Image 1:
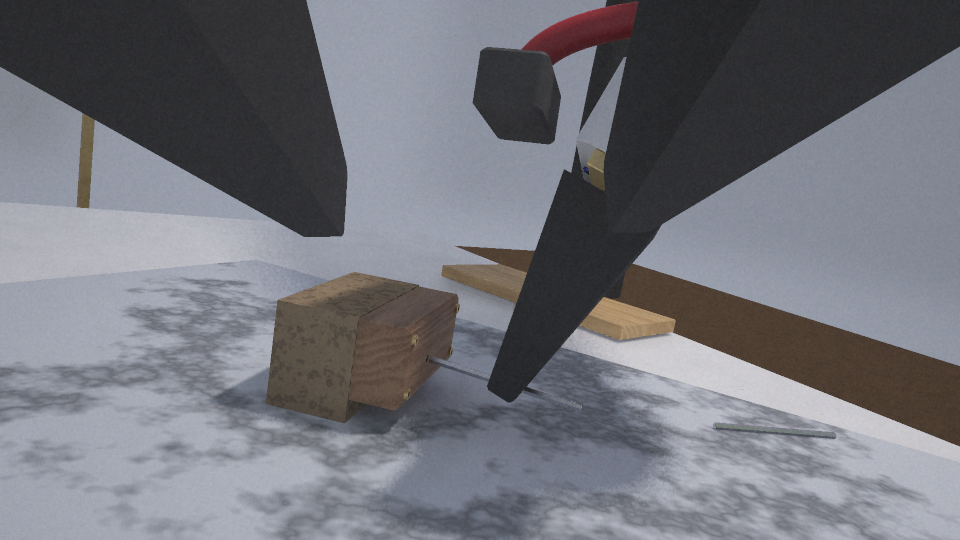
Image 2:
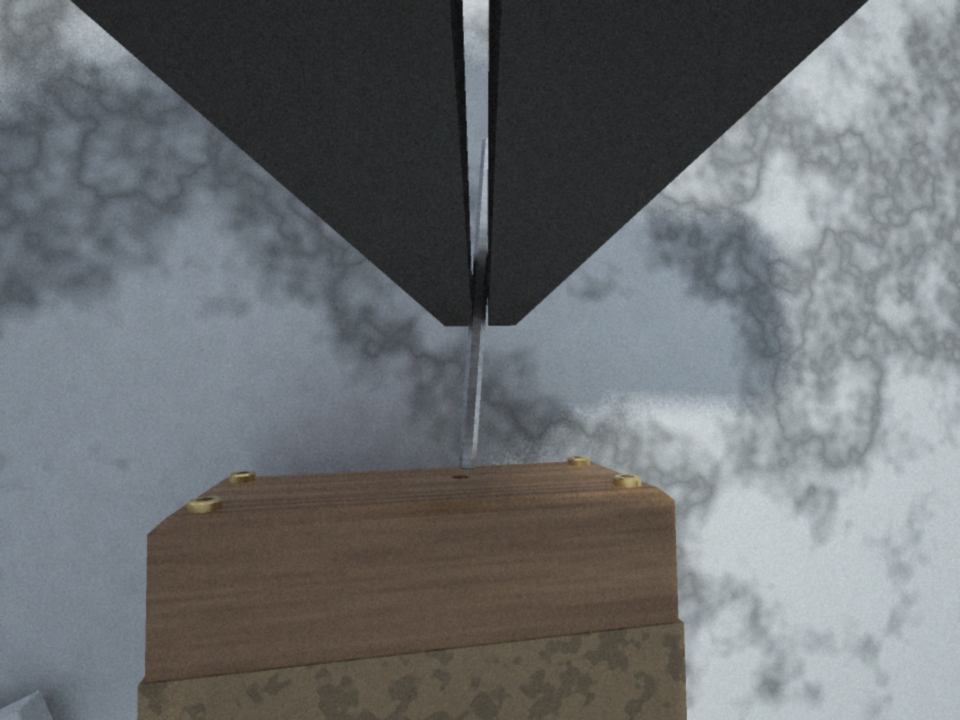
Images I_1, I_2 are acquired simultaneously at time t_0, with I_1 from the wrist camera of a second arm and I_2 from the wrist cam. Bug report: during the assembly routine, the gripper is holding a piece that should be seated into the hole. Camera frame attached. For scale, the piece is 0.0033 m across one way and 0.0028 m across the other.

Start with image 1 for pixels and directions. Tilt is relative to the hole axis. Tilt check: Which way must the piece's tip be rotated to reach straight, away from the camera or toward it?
The tip must be rotated 4° toward the camera.

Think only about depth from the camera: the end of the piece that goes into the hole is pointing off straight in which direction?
Away from the camera

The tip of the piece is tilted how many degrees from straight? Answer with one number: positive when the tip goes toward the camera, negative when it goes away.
-4°

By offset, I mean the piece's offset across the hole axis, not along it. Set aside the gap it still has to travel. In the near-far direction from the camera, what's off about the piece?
It's too near the camera.

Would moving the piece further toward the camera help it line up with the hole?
No

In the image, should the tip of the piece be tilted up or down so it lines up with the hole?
down

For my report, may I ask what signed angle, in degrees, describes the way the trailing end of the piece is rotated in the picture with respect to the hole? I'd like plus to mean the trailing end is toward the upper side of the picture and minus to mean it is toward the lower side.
-5°

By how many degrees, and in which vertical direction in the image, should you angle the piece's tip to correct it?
5° down
